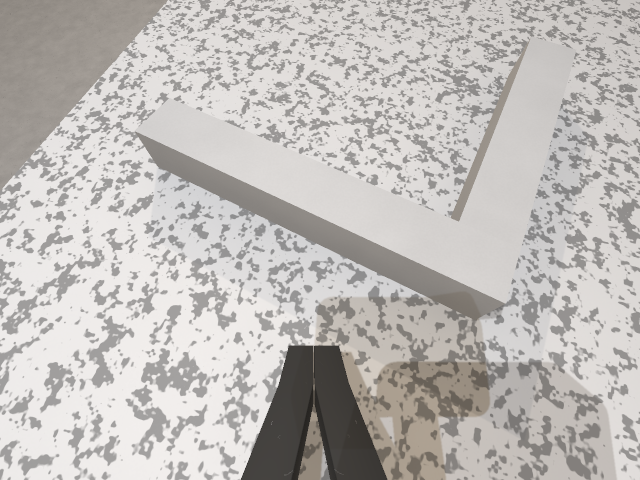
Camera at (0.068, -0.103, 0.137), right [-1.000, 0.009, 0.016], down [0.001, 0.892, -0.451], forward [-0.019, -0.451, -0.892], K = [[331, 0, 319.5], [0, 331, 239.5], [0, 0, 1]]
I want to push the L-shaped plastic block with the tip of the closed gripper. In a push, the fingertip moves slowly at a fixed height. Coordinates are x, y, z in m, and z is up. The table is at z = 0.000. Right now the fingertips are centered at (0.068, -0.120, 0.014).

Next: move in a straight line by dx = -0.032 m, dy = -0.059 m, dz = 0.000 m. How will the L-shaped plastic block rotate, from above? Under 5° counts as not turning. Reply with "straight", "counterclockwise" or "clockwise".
straight

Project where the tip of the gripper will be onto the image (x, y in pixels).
(387, 211)
